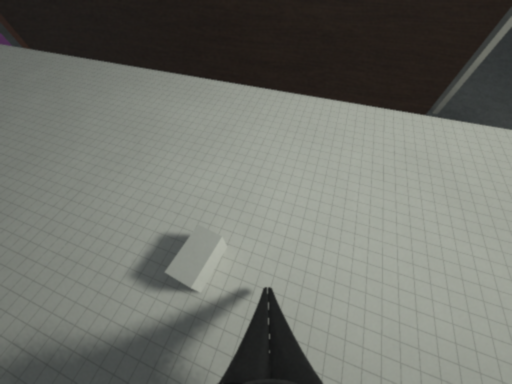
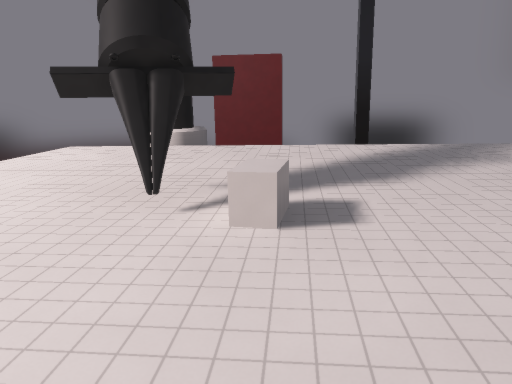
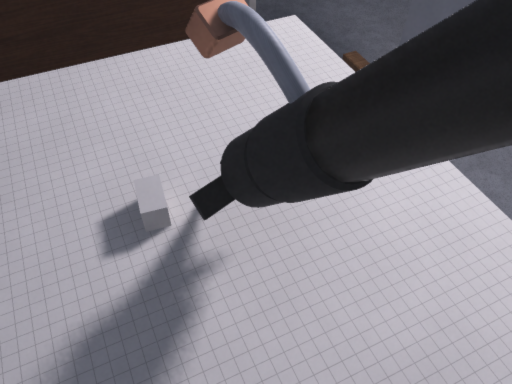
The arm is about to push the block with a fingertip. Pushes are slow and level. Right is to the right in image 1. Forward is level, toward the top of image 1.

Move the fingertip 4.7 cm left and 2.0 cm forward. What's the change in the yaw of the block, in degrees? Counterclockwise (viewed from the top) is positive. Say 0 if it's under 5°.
0
